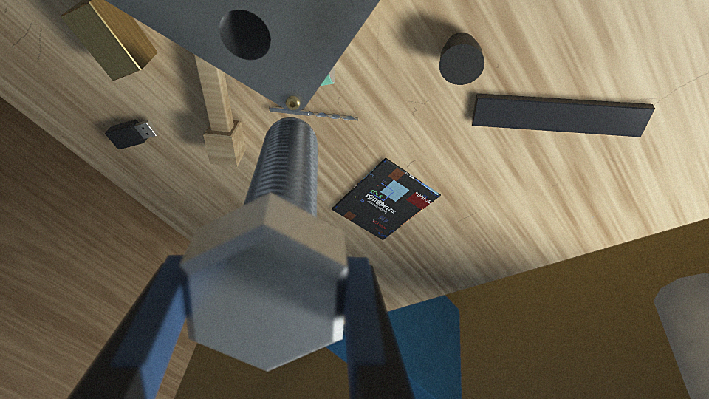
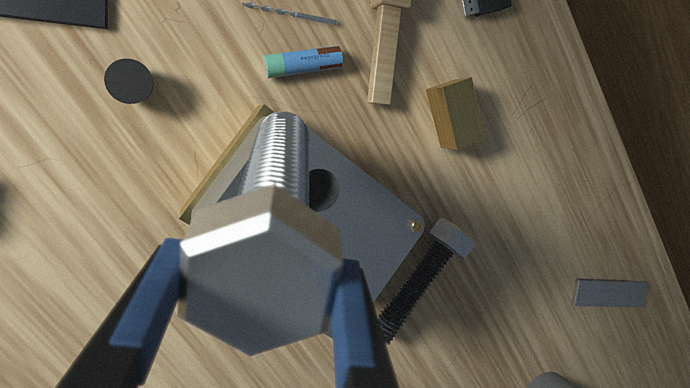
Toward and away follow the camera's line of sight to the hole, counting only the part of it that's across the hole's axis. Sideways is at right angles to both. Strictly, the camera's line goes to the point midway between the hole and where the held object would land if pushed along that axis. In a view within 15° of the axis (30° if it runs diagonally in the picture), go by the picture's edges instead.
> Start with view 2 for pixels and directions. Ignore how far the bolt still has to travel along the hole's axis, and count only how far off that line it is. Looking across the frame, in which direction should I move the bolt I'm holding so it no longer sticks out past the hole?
To the right.
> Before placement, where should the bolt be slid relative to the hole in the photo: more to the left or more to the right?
It should be slid more to the right.
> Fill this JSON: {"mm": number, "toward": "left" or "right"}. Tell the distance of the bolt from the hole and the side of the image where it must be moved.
{"mm": 21.6, "toward": "right"}
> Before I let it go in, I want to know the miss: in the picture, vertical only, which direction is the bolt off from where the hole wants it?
Up
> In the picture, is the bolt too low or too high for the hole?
It's too high in the picture.
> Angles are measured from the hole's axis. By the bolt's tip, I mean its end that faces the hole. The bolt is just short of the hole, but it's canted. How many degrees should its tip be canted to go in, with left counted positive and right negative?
+13°
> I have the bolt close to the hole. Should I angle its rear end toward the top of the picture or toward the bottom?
Top
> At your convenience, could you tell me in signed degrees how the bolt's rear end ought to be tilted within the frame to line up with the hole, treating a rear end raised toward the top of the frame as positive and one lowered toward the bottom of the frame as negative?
+17°
